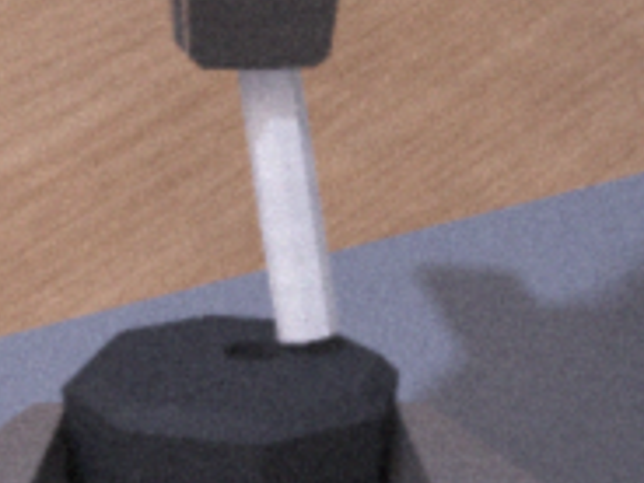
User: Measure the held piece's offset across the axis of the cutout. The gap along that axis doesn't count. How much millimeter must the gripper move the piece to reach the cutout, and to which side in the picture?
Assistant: 6.7 mm to the left
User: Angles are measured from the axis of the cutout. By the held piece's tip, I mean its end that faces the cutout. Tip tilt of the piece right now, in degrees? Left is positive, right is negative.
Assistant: -10°
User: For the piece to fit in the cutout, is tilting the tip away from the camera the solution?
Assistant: Yes
